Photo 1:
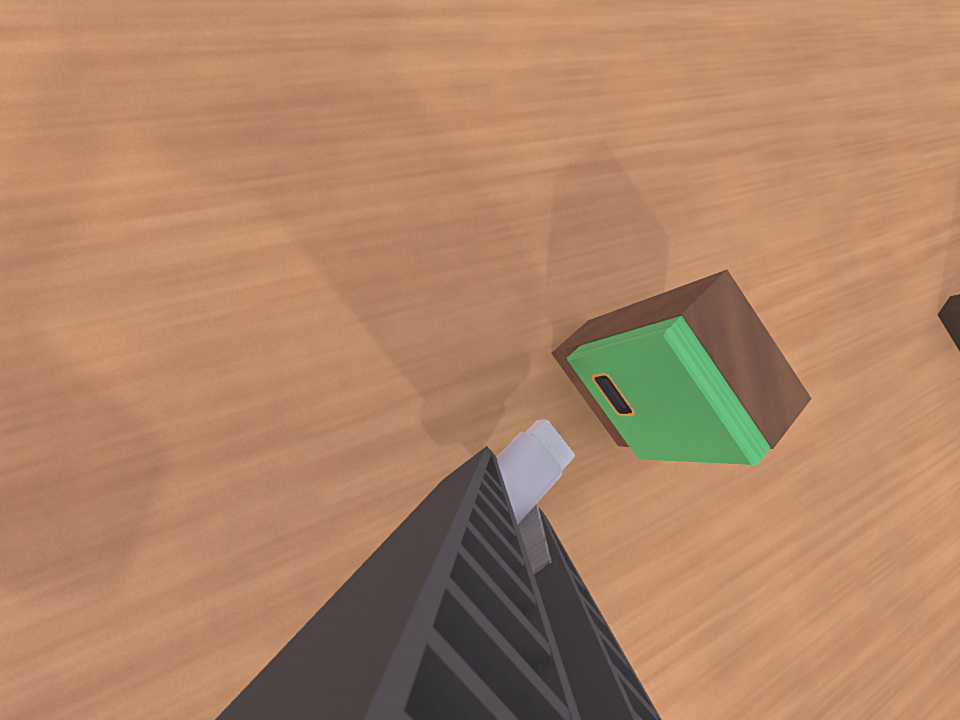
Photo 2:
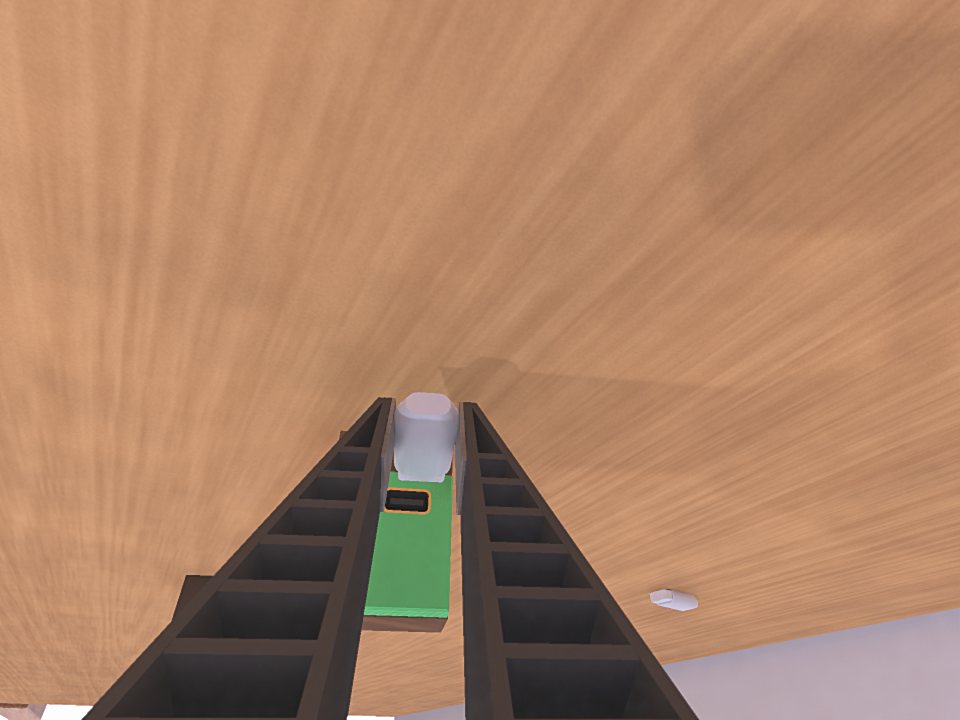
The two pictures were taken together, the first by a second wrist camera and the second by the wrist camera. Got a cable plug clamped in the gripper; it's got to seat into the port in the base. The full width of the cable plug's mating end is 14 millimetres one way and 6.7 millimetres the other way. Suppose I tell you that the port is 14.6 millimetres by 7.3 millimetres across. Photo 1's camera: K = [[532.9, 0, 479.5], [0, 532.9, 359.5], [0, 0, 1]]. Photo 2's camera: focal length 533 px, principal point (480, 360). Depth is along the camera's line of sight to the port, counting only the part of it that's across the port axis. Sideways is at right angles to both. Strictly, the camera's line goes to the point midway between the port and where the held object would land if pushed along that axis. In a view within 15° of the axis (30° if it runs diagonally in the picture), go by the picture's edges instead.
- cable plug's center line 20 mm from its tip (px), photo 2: (424, 440)
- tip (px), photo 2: (421, 471)
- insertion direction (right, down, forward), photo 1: [0.71, -0.59, 0.38]
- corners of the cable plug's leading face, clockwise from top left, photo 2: (399, 460), (444, 462), (444, 482), (397, 480)
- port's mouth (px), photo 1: (613, 395)
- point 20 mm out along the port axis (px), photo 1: (570, 437)
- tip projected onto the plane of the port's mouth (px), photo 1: (608, 386)
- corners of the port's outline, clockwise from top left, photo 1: (592, 377), (606, 374), (634, 413), (619, 414)
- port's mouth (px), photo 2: (407, 500)
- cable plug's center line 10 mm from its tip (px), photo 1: (533, 461)

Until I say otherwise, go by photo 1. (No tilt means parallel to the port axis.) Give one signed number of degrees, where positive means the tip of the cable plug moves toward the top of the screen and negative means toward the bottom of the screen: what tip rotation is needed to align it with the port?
-2

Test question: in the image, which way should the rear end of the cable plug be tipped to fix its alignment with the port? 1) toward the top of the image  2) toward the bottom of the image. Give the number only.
1
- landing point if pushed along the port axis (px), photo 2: (416, 502)
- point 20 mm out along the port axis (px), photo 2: (410, 475)
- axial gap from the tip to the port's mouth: 24 mm
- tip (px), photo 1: (556, 437)

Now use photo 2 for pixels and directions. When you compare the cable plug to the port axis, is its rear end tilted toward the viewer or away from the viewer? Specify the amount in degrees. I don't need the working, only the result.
1 degree toward
